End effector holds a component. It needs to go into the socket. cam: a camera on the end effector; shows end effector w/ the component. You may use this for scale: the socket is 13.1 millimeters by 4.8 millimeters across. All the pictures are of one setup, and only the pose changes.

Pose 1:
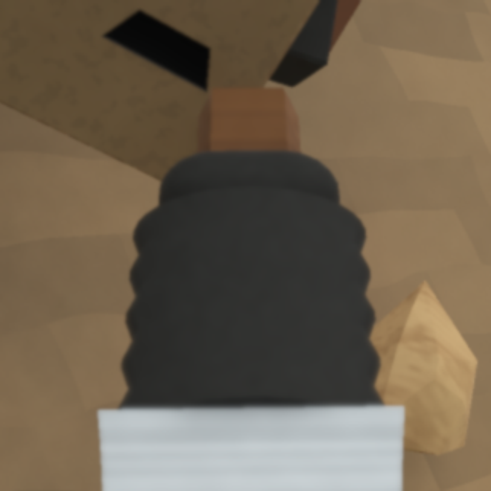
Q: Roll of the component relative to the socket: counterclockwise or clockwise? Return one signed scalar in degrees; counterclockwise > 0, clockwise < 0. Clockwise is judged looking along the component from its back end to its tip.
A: +31

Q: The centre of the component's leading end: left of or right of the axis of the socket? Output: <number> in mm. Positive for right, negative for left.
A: +9.7

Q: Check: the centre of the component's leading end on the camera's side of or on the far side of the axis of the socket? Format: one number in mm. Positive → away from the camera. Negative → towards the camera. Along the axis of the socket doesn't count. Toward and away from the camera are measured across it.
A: +3.0

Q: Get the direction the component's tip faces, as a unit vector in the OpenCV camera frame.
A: [-0.03, -0.76, 0.65]

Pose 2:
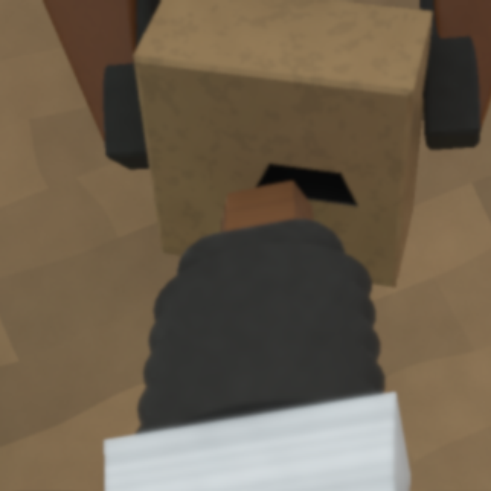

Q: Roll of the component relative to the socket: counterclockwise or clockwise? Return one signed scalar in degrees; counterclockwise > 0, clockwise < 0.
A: +12

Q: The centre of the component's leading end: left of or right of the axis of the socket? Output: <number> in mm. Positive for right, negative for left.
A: -4.2

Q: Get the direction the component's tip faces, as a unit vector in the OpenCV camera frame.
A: [-0.01, -0.59, 0.81]
